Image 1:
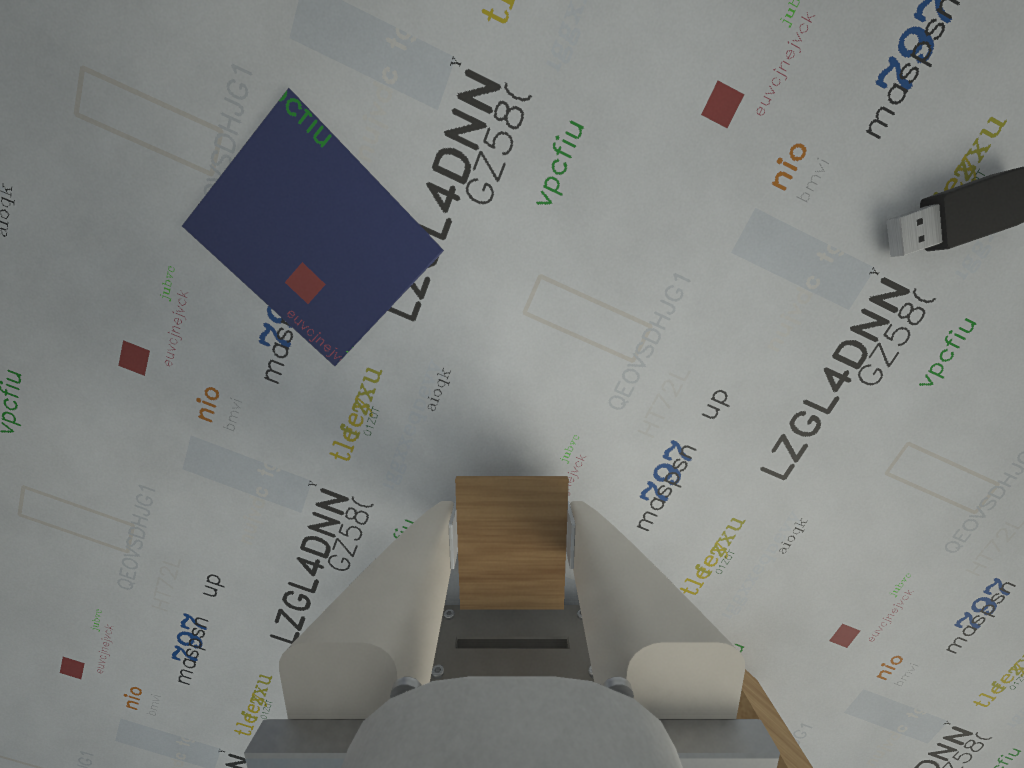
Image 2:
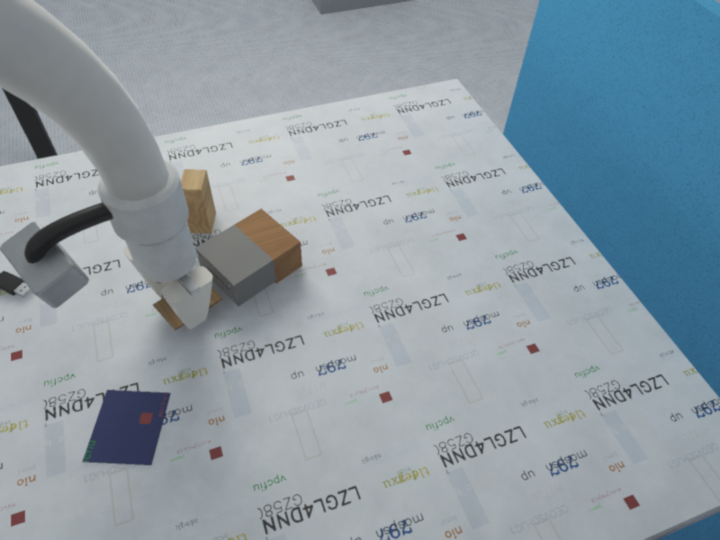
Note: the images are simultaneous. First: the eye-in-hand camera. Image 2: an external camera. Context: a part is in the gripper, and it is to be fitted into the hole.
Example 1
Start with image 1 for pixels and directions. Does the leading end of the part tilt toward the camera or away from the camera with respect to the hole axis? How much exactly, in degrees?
0 deg

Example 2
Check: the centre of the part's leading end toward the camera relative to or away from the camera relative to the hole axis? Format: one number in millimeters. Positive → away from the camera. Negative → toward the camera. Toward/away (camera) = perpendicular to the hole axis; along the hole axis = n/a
7

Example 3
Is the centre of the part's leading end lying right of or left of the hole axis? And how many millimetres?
0 mm

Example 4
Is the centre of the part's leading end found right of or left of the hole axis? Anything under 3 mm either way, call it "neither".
neither

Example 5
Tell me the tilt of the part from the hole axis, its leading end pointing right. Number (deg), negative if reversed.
0
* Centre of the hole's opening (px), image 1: [512, 642]
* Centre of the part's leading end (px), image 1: [512, 607]
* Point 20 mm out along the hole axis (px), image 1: [512, 595]
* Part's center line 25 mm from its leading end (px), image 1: [512, 549]
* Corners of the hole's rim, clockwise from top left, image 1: [457, 637], [566, 637], [568, 647], [455, 647]
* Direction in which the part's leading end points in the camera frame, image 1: [0.00, 0.97, 0.23]
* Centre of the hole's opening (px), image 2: [217, 278]
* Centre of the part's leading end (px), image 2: [211, 286]
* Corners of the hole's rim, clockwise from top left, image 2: [205, 265], [229, 288], [229, 291], [205, 267]
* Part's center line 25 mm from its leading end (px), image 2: [189, 301]
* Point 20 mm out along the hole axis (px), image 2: [199, 289]
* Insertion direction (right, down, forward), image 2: [0.72, -0.52, 0.46]
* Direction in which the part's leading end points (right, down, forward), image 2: [0.72, -0.52, 0.46]
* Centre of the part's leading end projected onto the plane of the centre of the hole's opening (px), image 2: [218, 282]
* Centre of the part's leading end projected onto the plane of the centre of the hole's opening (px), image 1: [512, 626]
